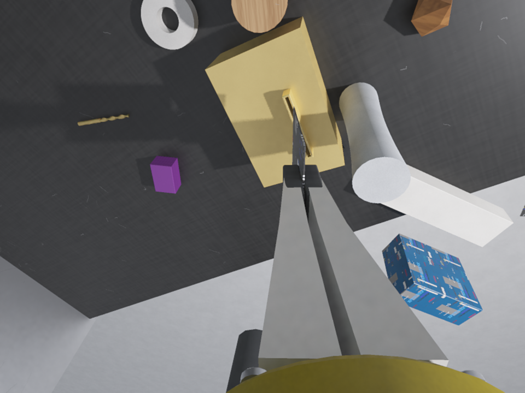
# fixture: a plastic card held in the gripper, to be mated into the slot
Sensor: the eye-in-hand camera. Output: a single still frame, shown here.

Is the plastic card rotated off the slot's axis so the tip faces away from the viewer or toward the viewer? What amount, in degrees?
10° away
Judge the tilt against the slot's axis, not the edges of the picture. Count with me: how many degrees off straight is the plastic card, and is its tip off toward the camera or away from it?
10 degrees, away from the camera.
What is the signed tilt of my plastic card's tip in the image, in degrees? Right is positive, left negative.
-5°
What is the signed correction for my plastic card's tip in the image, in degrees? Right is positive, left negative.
5°
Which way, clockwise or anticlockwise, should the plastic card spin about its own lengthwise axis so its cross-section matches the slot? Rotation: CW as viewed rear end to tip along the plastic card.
Anticlockwise
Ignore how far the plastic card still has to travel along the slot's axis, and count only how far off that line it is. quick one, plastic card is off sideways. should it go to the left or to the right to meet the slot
to the right
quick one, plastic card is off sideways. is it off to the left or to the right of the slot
to the left
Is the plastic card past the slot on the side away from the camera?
No
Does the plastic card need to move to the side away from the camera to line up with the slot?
Yes
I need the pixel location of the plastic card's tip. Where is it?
[293, 144]
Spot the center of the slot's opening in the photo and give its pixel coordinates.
[298, 128]
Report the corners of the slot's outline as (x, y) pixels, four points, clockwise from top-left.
[284, 98], [288, 96], [311, 156], [307, 157]
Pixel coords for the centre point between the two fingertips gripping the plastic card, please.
[299, 179]
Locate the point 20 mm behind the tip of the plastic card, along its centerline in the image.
[294, 153]
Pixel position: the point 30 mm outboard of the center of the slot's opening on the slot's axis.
[296, 146]
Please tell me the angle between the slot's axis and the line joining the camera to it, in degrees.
25
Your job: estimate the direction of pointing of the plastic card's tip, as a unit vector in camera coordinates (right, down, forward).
[0.03, -0.46, 0.89]
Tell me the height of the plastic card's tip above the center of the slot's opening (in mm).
36.5
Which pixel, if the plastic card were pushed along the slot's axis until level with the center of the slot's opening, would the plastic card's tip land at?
[295, 123]
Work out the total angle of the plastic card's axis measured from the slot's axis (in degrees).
11
